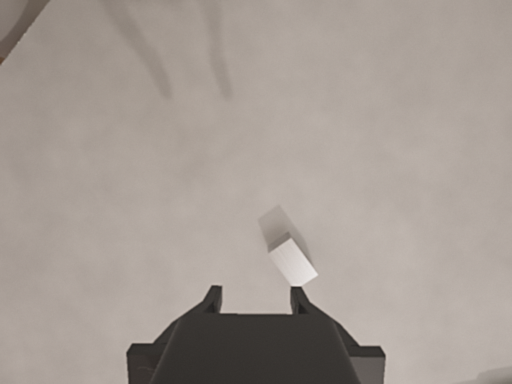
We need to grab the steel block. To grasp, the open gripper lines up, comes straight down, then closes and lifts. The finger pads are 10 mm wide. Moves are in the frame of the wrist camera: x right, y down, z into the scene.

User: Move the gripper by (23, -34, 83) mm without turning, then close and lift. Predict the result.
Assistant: The fingers miss it, and close on air.

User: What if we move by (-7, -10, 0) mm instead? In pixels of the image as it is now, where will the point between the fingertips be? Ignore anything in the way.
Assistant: (244, 276)

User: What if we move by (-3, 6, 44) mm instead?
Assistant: (252, 280)
